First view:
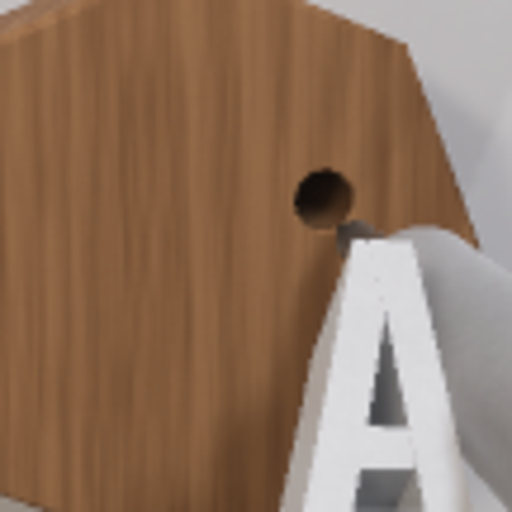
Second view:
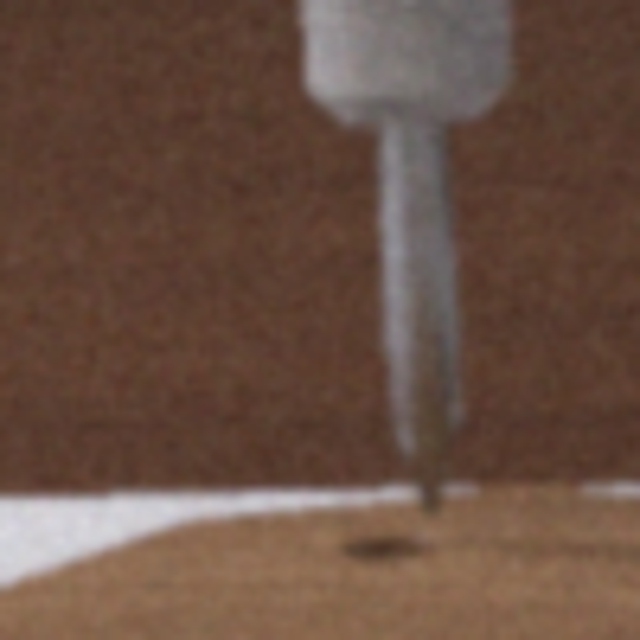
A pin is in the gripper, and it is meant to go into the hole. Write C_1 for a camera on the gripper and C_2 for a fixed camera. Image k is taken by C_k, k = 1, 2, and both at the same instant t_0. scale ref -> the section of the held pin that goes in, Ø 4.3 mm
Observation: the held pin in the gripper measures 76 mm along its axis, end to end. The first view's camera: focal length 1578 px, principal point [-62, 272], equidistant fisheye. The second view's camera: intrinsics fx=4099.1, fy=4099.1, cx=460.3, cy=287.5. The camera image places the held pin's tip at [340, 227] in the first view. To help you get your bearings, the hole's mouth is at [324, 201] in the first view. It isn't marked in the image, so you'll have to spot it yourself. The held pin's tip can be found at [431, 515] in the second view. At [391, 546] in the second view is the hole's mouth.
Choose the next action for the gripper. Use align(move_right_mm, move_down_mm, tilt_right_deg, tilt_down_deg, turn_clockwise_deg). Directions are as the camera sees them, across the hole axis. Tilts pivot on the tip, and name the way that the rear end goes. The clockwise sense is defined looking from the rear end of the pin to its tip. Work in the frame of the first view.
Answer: align(-1.4, -2.3, 0, 0, 0)
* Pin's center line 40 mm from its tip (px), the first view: [467, 342]
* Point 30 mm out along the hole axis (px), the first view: [410, 275]
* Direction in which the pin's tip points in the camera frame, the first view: [-0.01, -0.25, 0.97]
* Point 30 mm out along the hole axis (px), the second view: [366, 69]
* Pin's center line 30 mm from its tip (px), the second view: [407, 40]
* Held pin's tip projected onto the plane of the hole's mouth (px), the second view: [432, 541]
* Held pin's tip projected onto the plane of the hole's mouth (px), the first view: [336, 223]
